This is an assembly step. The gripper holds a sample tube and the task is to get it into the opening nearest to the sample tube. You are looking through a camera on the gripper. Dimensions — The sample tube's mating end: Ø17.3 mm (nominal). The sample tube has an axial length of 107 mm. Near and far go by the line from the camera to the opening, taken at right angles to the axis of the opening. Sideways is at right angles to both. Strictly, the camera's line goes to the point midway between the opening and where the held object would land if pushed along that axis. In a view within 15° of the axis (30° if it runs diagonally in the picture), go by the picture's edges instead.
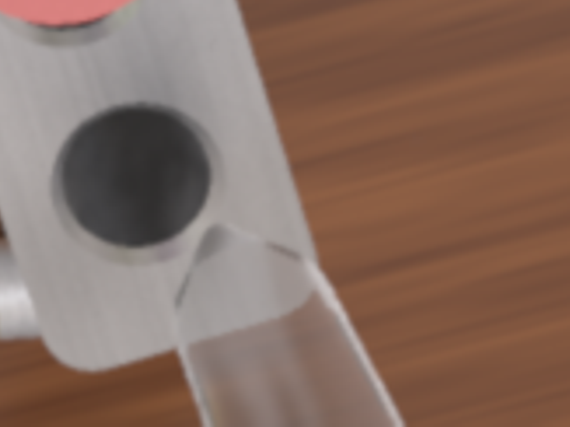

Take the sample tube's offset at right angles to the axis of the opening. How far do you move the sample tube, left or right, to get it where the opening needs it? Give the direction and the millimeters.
6.5 mm left
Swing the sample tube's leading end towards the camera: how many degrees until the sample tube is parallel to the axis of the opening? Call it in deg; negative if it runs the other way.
0
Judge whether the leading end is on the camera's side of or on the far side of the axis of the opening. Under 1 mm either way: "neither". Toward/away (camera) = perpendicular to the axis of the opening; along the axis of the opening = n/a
far side
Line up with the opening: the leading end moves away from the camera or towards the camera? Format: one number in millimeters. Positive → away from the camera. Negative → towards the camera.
-3.8
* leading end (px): (220, 240)
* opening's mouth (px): (138, 184)
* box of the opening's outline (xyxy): [63, 113, 213, 254]
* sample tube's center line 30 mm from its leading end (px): (291, 404)
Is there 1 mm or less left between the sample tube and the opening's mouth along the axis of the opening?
no
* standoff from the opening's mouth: 10.7 mm
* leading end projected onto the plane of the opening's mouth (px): (199, 193)
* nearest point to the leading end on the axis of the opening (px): (155, 231)
